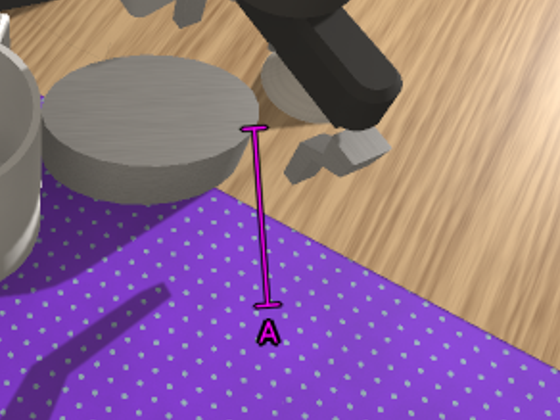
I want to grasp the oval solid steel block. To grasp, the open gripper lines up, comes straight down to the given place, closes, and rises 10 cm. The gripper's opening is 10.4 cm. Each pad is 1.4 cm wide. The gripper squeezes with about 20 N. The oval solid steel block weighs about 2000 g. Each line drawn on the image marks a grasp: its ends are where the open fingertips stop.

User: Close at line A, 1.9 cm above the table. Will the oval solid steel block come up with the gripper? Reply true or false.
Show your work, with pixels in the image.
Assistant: Open fingertips: (267, 305) and (254, 128)
Way in: a finger hits the oval solid steel block at (250, 92).
Answer: false
